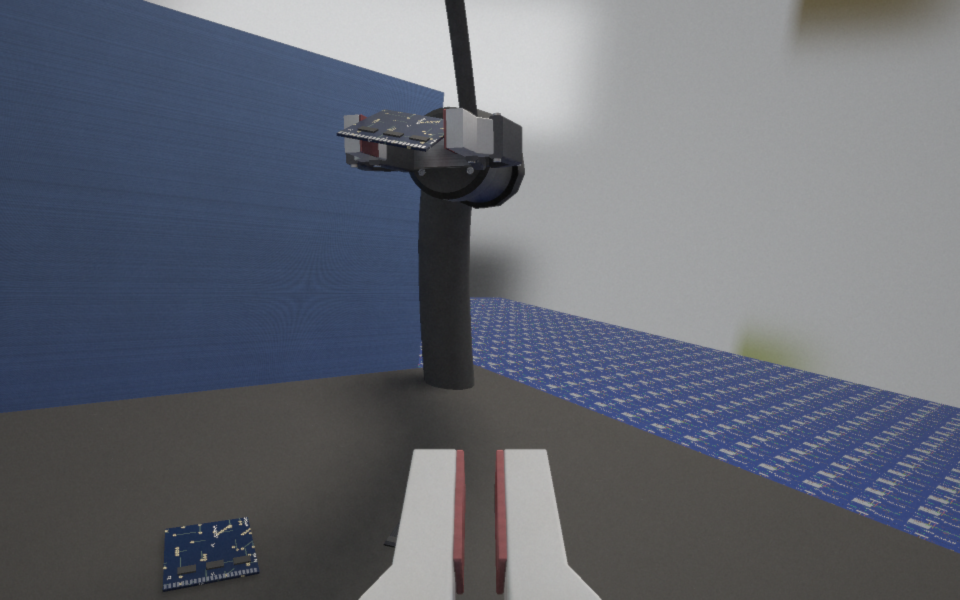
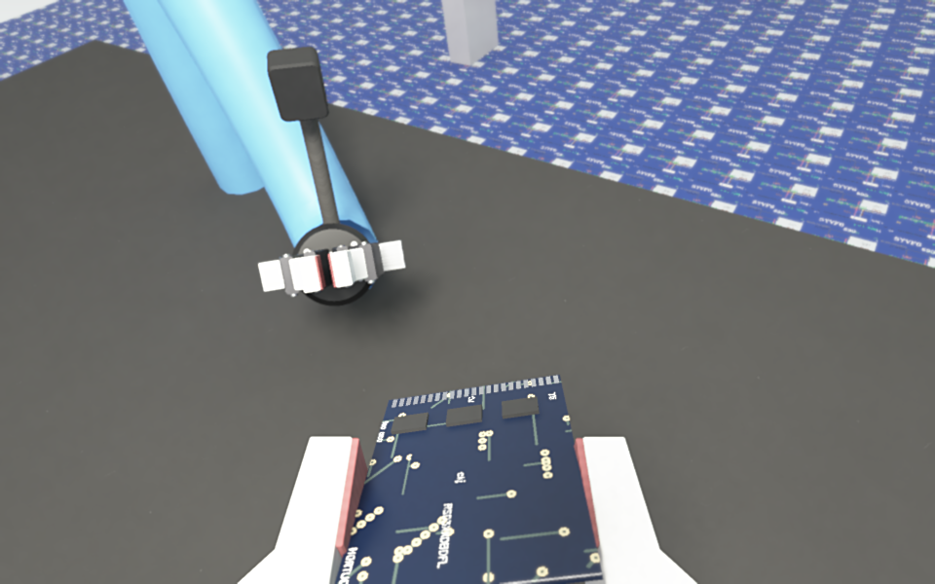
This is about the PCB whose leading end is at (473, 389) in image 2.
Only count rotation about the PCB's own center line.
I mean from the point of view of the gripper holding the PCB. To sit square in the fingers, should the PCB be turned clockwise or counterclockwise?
Clockwise

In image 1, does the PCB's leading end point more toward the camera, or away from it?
Toward
